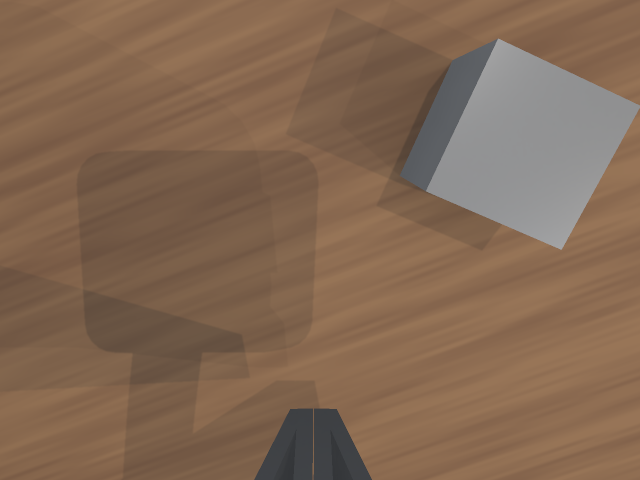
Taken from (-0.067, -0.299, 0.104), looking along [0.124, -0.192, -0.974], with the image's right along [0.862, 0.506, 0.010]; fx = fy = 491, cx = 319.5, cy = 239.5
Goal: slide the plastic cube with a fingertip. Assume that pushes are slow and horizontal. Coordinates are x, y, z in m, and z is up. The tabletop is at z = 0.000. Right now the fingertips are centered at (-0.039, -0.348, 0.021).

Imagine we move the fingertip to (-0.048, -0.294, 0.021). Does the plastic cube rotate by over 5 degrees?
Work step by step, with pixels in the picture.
The push goes from (313, 430) to (427, 157).
In the picture, it goes mostly up.
The center of mass is at (502, 146). Projected to the push's height, it's at (519, 148).
The push's line passes left of the center of mass.
Pushing up, left of the center of mass, turns it clockwise.
Answer: Yes
